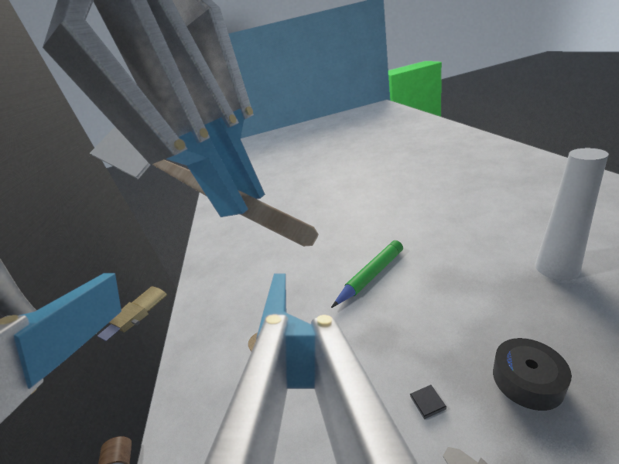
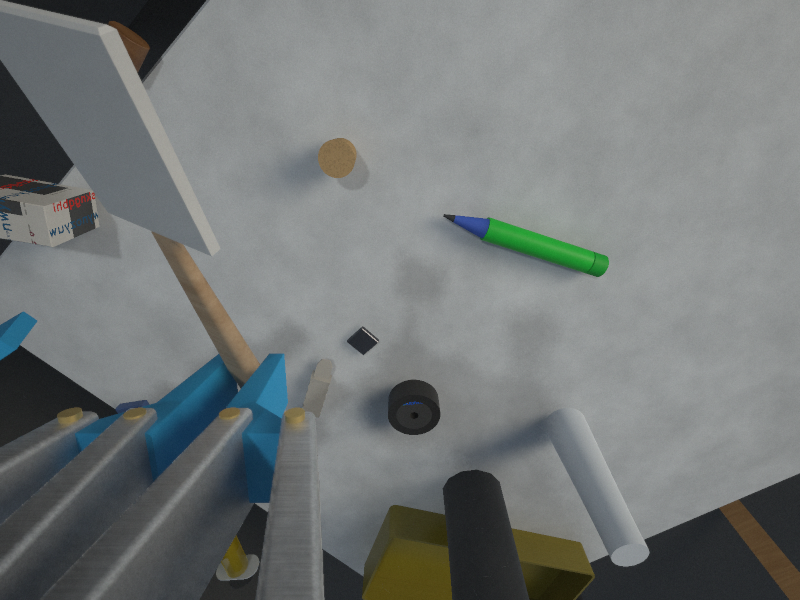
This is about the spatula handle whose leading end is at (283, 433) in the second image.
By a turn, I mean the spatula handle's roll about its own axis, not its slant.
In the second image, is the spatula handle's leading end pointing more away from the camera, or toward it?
Away
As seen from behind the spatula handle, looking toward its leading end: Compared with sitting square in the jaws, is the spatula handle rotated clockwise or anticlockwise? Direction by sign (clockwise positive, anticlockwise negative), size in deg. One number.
27
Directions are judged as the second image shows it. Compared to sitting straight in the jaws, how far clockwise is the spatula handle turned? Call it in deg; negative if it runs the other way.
27
